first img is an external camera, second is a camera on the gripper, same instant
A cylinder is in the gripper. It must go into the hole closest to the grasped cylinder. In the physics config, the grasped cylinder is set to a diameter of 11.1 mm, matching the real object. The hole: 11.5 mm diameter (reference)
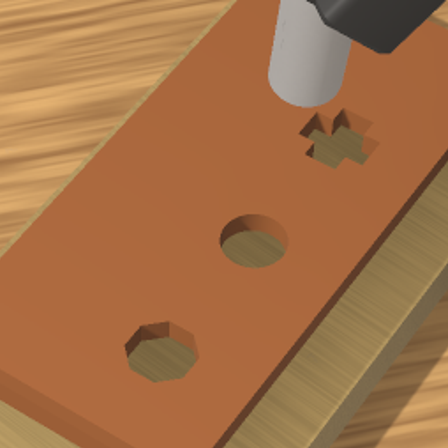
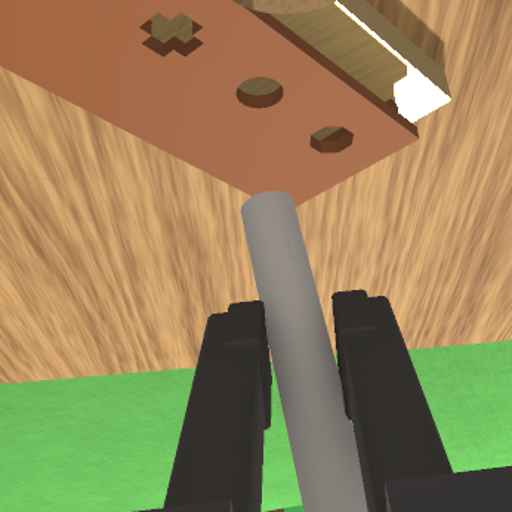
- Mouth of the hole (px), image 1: [254, 240]
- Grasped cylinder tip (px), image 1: [305, 76]
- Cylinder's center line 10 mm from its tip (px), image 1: [313, 33]
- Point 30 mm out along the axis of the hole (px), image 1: [263, 115]
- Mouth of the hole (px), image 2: [260, 93]
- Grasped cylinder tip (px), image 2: [267, 206]
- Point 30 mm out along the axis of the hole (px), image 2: [266, 196]
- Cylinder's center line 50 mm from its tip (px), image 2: [324, 448]
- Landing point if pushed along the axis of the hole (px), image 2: [258, 76]
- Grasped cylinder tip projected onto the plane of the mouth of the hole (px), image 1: [288, 233]
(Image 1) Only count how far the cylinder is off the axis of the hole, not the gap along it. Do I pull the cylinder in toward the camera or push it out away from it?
Pull it in toward the camera, 2 mm.
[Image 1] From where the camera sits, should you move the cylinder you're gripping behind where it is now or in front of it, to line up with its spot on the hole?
In front
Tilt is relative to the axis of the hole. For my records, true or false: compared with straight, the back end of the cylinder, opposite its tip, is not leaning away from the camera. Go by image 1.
True
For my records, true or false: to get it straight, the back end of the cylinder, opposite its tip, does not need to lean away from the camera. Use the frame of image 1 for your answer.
False
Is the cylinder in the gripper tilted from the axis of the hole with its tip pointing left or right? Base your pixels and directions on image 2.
Left
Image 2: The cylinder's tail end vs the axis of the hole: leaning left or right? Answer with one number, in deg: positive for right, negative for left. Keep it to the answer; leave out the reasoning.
8
